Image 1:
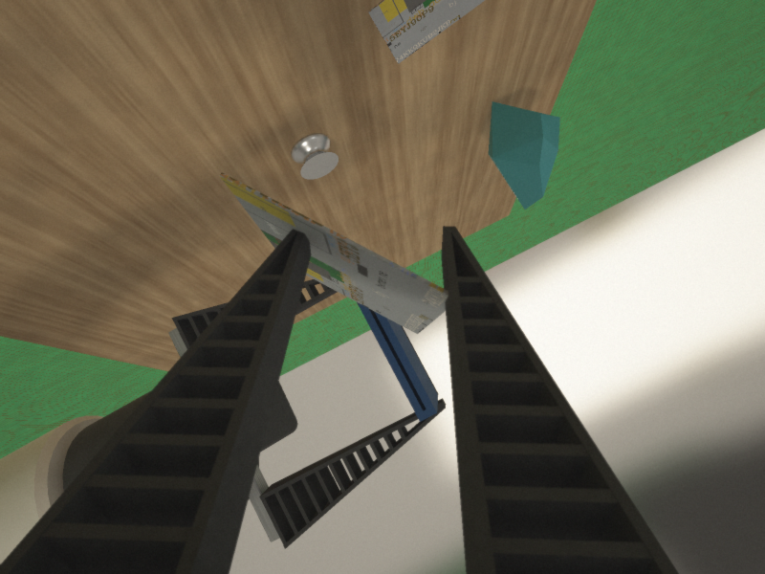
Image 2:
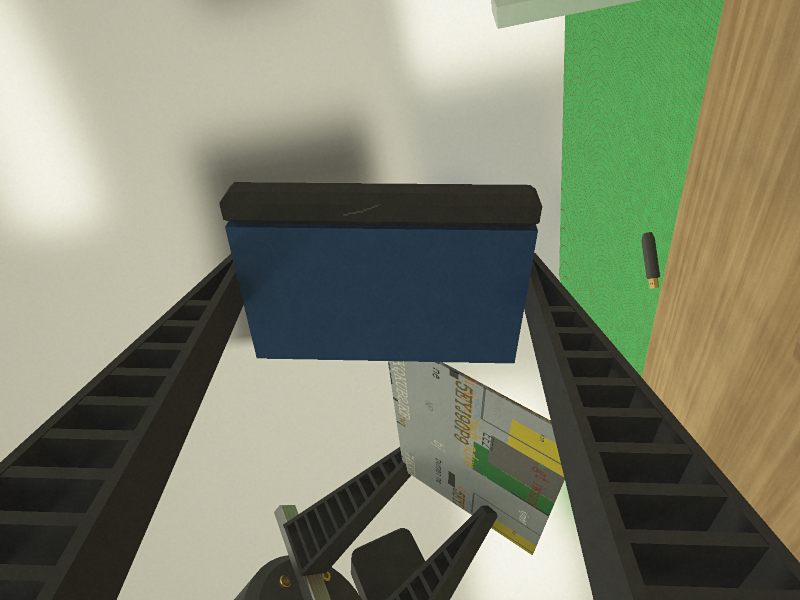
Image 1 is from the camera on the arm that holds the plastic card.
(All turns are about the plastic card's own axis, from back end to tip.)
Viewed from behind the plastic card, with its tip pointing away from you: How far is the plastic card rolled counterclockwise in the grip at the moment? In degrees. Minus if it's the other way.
-26.9
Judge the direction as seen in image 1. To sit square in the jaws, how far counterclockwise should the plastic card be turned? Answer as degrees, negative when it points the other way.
26.9
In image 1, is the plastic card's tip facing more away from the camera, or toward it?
away
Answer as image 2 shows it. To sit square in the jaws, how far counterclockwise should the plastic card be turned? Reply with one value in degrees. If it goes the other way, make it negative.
-26.9
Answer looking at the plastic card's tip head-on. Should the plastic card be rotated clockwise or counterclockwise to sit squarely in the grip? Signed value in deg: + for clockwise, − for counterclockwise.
26.9
